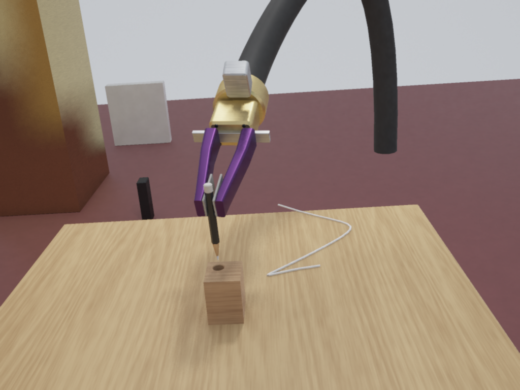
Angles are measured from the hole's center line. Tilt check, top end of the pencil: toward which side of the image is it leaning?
Left
